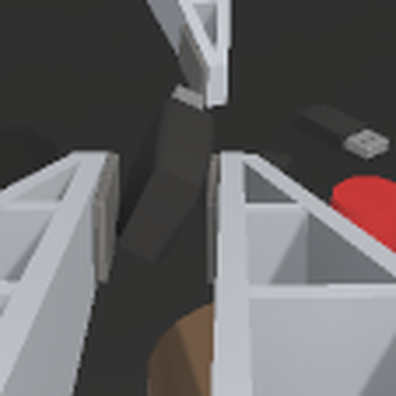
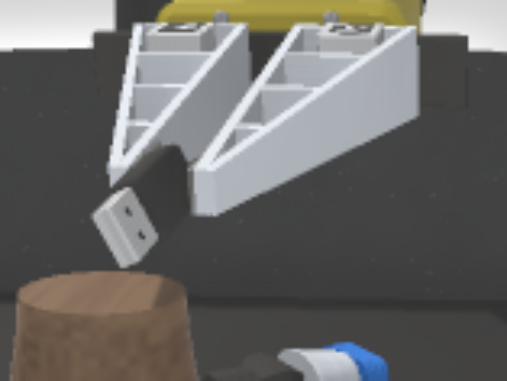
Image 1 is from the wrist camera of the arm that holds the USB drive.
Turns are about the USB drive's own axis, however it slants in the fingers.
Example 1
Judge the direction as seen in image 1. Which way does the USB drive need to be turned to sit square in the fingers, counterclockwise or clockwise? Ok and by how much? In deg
Counterclockwise, 25.9 degrees
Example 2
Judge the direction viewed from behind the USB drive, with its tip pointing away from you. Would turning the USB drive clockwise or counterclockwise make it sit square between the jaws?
Counterclockwise
